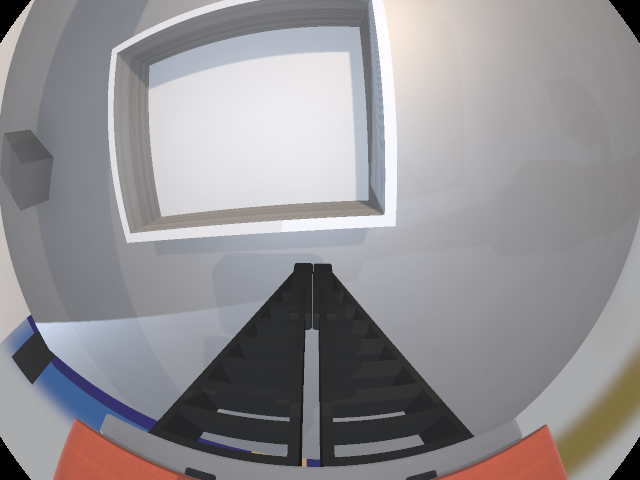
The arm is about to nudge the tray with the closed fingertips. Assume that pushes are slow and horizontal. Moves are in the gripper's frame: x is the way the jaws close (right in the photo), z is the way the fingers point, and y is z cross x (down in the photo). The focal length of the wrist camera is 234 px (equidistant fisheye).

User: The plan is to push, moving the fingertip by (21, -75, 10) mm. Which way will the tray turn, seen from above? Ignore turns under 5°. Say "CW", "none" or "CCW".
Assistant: CCW
